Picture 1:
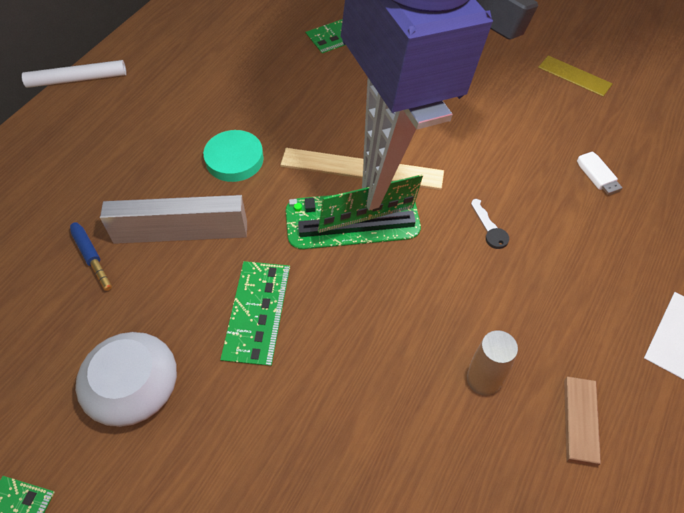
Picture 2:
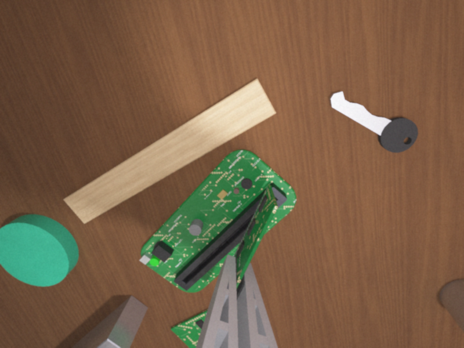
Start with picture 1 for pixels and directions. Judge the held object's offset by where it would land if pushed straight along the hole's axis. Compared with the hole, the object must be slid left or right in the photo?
Left
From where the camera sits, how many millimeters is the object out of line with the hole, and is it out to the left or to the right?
8.0 mm, to the right
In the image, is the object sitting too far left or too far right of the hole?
Right
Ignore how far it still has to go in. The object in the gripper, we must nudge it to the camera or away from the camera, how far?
Away from the camera, 3.4 mm.
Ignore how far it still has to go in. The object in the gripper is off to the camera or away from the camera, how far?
To the camera, 3.4 mm.
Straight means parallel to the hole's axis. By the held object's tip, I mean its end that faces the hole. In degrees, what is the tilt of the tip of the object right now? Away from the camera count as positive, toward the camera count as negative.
-6°
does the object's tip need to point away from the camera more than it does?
yes
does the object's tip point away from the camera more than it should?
no
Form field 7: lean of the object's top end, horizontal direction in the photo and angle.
Right, 7°
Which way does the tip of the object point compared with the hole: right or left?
Left
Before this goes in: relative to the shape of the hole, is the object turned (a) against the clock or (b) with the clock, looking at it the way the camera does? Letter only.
a
